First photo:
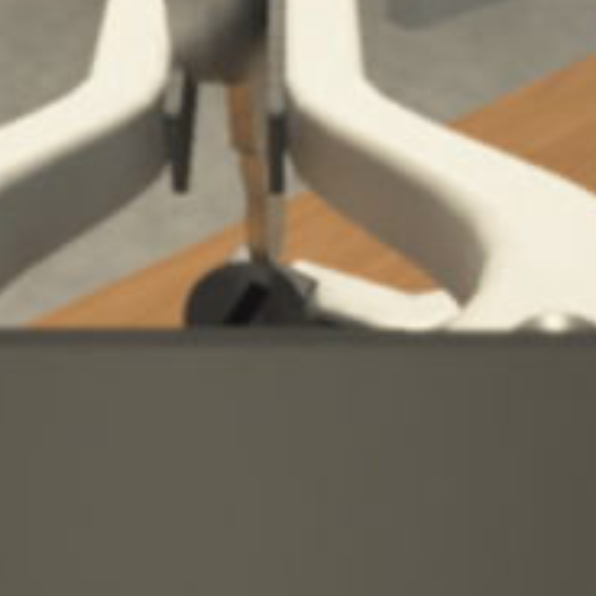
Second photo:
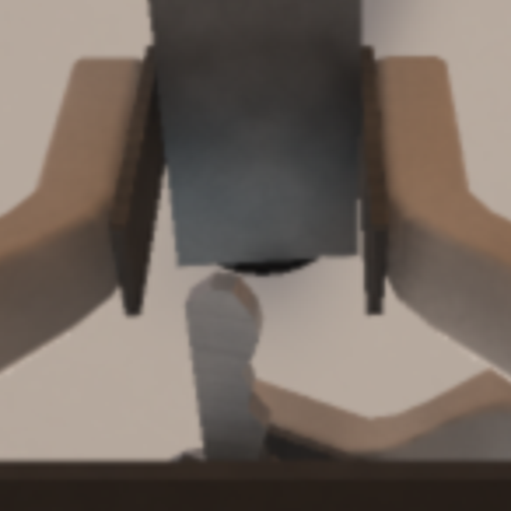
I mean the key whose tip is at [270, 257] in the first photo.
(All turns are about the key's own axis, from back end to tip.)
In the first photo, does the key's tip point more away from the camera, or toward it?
away
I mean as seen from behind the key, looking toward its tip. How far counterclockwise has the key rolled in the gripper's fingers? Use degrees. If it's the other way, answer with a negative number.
-13
